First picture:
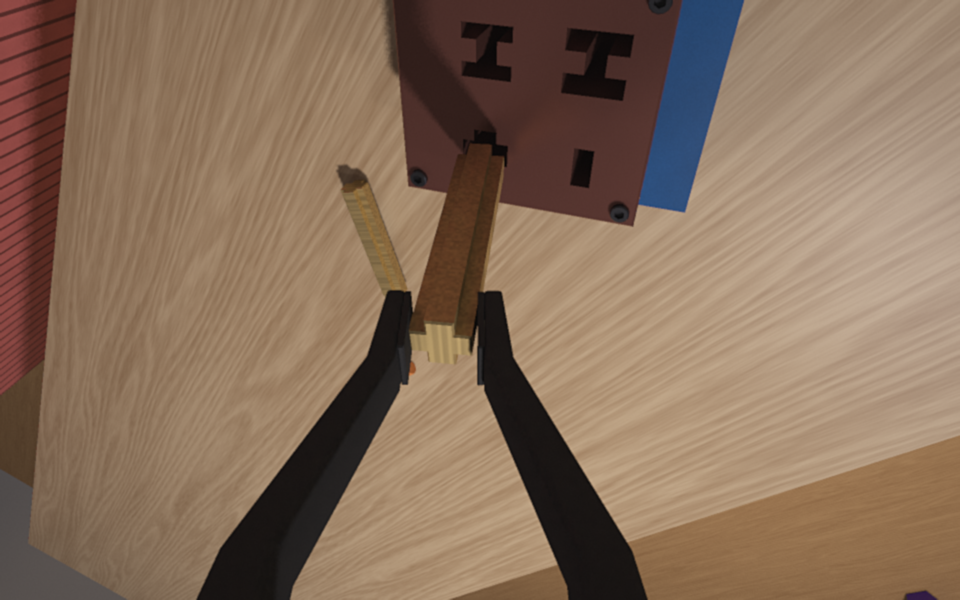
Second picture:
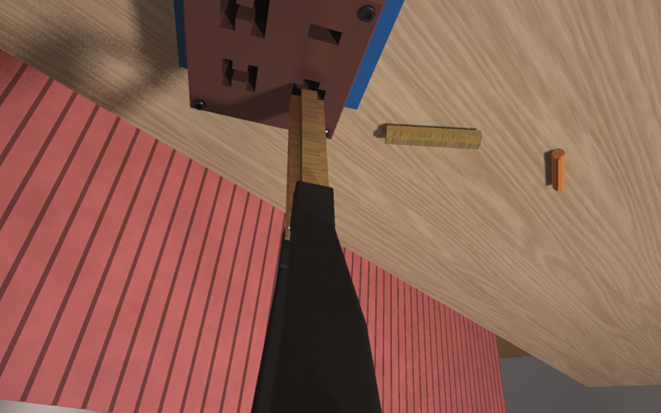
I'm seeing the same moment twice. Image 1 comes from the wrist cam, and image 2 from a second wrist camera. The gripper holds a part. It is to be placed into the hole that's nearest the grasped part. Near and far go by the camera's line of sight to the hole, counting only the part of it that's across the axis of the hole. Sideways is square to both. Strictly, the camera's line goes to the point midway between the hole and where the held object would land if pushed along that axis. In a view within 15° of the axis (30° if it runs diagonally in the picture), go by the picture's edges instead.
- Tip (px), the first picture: [481, 163]
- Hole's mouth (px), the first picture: [485, 153]
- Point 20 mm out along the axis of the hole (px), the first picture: [466, 180]
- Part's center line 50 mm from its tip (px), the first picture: [459, 261]
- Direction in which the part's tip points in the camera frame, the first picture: [0.13, -0.71, 0.69]
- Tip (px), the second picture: [306, 103]
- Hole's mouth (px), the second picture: [308, 92]
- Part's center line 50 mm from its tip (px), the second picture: [307, 175]
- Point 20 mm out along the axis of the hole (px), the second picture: [304, 122]
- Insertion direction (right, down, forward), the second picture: [0.07, -0.85, 0.52]
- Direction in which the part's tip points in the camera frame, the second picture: [-0.05, -0.76, 0.65]
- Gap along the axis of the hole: 8.8 mm
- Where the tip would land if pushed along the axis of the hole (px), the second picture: [308, 90]
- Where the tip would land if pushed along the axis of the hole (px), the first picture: [488, 152]
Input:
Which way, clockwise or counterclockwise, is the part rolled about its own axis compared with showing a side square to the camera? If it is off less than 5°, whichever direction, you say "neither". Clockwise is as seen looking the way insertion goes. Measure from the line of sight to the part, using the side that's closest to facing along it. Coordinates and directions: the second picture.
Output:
Clockwise
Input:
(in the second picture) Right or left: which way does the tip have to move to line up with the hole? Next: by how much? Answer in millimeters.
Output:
Right, 0.4 mm
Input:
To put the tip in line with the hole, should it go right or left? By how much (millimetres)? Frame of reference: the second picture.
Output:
Right, 0.4 mm
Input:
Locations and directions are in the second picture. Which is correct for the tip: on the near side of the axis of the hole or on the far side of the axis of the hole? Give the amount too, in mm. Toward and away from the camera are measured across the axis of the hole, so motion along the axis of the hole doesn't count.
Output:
Near side, 1.5 mm
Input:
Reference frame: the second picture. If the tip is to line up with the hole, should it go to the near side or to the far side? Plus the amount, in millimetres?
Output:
Far side, 1.5 mm
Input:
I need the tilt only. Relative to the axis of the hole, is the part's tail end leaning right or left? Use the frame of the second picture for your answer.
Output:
Right
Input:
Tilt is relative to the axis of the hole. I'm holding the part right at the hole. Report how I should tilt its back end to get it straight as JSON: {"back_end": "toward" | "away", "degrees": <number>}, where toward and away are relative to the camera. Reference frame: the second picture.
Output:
{"back_end": "away", "degrees": 10}
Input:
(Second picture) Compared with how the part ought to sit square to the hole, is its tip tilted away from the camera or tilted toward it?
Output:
Away from the camera
